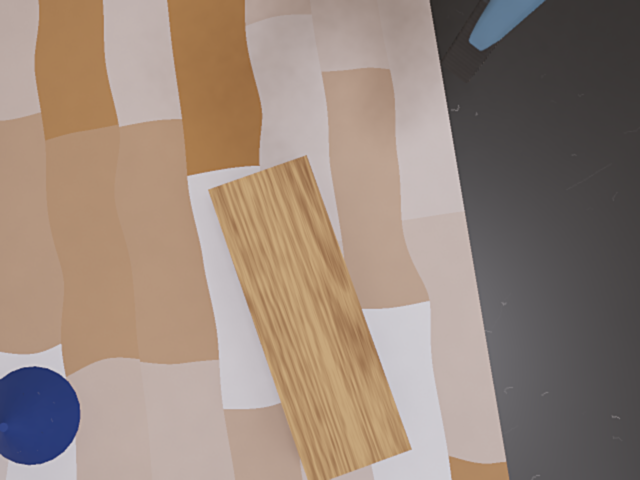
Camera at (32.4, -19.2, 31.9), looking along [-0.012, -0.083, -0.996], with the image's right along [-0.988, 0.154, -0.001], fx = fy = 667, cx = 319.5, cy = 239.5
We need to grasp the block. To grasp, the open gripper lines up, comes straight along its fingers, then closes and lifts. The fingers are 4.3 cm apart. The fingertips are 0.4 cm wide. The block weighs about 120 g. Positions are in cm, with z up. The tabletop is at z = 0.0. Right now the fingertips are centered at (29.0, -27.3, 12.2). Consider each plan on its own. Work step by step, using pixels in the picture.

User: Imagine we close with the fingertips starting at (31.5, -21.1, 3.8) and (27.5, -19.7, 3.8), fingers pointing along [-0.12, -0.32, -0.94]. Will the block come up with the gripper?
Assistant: Open fingertips: (333, 246) and (433, 266)
Their height above the table: 3.8 cm
Way in: clear.
Between the pads: nothing. They close 0.6 cm short of it.
Answer: No.

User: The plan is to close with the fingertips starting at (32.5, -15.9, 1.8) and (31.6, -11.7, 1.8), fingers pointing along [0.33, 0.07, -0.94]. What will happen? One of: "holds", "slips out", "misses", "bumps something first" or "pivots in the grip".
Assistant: Open fingertips: (327, 369) and (362, 461)
Their height above the table: 1.8 cm
Way in: a finger hits the block at (337, 345).
Answer: bumps something first
